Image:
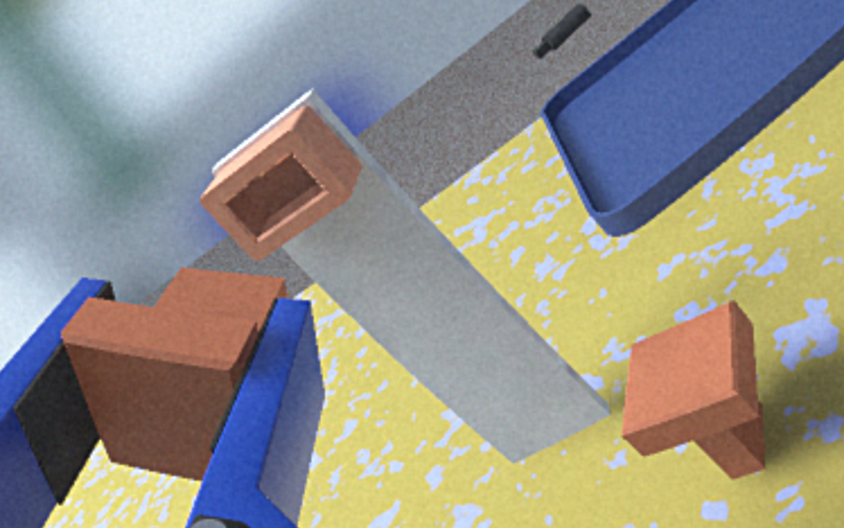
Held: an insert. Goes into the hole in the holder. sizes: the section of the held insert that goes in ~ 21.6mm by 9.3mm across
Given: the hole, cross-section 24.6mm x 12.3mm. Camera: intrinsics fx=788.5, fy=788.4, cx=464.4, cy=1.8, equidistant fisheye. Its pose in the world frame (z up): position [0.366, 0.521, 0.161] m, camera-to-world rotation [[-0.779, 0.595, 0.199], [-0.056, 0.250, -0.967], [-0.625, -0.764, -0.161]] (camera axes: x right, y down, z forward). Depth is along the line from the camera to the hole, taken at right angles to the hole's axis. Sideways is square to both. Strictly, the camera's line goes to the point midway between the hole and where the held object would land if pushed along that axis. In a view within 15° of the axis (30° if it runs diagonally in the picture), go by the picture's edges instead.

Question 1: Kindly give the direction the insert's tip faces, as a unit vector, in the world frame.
[-0.04, -1.00, 0.00]
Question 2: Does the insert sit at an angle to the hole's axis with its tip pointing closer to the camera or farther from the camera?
closer
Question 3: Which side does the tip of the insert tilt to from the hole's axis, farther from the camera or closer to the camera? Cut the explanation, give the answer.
closer
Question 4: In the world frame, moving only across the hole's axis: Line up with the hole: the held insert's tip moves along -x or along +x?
+x
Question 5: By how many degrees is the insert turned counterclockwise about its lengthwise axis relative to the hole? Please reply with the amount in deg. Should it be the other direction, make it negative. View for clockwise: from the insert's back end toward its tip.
-38
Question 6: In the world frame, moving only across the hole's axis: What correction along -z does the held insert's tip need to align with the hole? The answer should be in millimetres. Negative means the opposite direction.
-0.4
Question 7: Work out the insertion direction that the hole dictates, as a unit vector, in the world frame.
[0.00, -1.00, 0.00]
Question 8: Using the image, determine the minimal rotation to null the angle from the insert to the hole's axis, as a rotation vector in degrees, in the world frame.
[0, 0, 2]
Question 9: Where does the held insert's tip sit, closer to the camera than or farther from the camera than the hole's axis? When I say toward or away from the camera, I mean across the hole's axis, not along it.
closer
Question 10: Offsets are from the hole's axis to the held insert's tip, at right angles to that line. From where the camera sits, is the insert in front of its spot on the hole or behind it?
in front
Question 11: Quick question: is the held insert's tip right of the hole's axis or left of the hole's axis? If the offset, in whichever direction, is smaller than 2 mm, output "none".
right
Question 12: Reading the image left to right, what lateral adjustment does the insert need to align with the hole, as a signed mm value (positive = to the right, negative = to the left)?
-2.8 mm
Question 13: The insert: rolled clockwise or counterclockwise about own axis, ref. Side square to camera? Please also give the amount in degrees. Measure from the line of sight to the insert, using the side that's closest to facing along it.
counterclockwise, 32 degrees
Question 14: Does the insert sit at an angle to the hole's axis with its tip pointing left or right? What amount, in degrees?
right, 1 degree
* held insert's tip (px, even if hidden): (236,290)
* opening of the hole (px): (272,199)
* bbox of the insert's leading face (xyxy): [186, 268, 288, 310]
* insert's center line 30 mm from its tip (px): (180,391)
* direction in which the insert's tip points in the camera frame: [0.08, -0.27, 0.96]
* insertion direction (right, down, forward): [0.06, -0.25, 0.97]
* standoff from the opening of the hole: 44.7 mm
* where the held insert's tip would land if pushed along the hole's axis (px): (292,186)
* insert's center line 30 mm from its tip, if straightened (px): (183,389)
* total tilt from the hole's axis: 2 degrees
